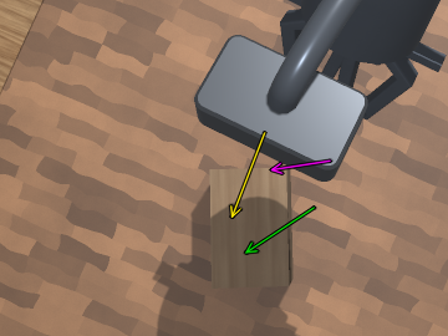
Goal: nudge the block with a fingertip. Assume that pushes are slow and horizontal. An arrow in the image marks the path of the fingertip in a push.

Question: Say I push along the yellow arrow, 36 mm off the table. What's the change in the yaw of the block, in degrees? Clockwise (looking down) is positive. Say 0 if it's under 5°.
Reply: -12
